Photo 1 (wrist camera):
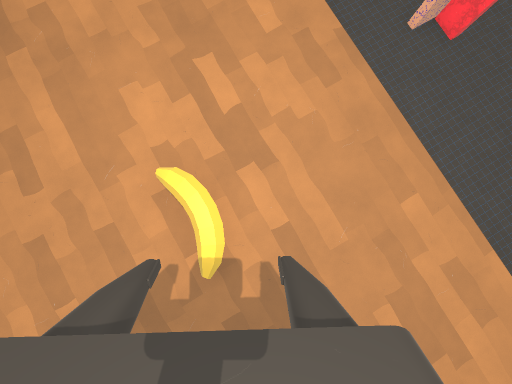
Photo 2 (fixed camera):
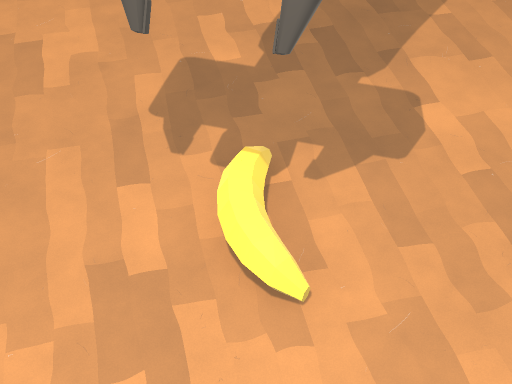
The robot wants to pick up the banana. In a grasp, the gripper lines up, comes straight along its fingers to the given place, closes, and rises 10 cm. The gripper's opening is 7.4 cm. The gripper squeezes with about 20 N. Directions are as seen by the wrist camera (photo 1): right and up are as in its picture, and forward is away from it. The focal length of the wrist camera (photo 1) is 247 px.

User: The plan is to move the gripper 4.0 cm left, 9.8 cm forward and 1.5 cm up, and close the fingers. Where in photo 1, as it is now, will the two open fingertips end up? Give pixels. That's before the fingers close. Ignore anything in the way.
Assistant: (159, 220) and (231, 219)

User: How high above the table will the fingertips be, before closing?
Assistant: 0.8 cm

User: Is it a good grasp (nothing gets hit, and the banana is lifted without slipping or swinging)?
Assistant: Yes.

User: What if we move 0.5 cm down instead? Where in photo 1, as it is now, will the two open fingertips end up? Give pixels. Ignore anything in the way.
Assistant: (160, 270) and (278, 267)

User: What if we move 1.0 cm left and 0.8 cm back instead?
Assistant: (139, 266) and (262, 263)

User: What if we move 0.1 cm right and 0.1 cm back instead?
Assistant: (161, 263) and (279, 260)

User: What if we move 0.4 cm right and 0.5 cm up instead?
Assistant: (167, 254) and (284, 251)

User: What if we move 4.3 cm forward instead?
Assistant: (181, 247) and (273, 245)

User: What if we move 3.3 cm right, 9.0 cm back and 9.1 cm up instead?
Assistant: (153, 17) and (427, 16)

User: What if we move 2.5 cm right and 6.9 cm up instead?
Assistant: (200, 152) and (317, 151)
